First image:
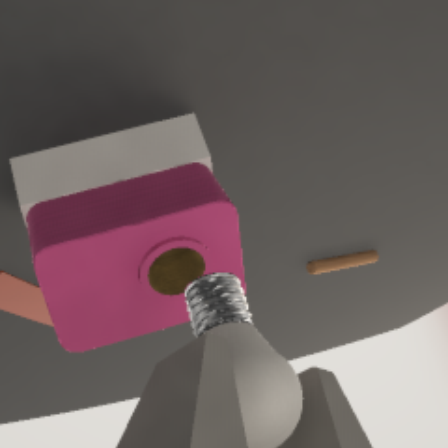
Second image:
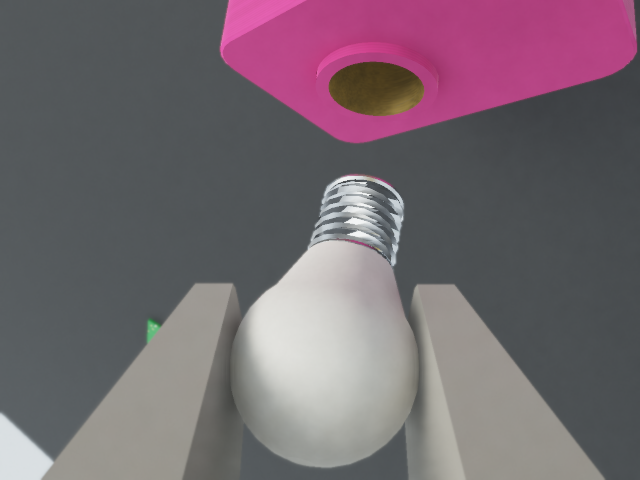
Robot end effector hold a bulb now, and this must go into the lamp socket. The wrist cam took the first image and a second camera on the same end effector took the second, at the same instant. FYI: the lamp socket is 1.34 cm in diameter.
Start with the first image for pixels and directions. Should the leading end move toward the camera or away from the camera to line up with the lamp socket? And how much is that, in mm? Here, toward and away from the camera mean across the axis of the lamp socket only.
away, 4.1 mm

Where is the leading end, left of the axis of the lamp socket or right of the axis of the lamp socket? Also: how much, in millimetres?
right, 5.3 mm

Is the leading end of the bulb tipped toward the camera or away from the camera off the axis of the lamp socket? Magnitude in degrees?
toward, 18.1 degrees

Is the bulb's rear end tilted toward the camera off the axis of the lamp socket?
no
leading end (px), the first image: [211, 286]
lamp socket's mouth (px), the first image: [176, 271]
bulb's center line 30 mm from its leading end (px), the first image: [250, 421]
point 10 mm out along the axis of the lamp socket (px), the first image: [189, 299]
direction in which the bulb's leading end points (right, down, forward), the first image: [-0.24, -0.71, 0.66]
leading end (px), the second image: [365, 200]
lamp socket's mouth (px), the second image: [375, 91]
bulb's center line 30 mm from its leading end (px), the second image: [315, 401]
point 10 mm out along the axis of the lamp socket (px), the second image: [370, 156]
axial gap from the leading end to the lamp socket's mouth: 13.9 mm
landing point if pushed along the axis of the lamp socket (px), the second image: [372, 115]
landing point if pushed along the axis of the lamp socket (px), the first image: [191, 248]

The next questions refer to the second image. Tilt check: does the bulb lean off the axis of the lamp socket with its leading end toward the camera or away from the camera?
away

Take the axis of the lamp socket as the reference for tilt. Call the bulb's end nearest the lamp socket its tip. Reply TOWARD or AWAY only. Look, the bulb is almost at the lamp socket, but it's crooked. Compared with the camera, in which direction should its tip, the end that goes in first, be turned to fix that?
TOWARD
